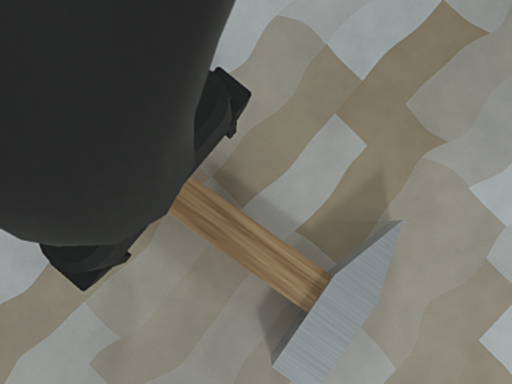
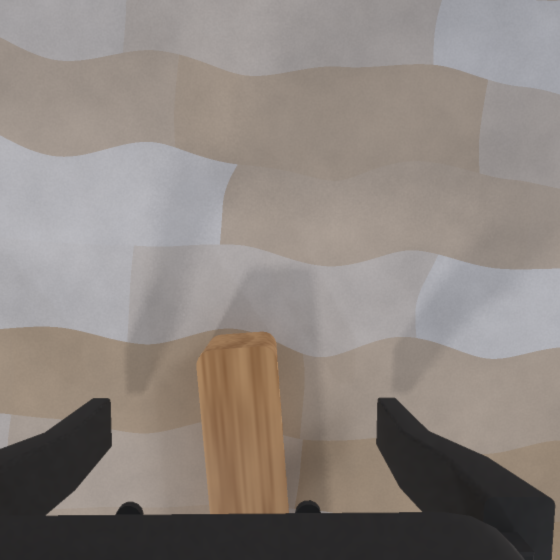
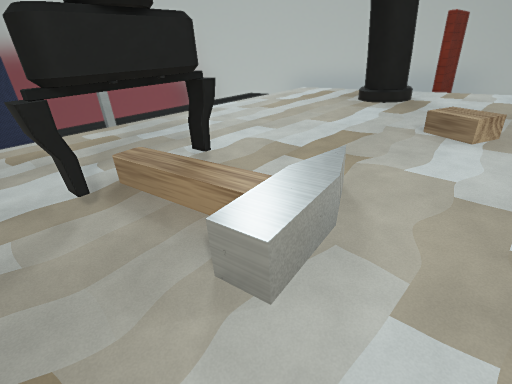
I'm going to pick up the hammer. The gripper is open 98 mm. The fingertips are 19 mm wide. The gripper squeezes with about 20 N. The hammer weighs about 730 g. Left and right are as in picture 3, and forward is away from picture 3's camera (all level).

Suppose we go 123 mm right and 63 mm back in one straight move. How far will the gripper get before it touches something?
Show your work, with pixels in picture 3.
Path of the gripper's tip: (149, 167) to (324, 195)
Height above the table: 14 mm to 14 mm
After 113 mm, a finger hits the hammer at (235, 200).
Answer: About 113 mm
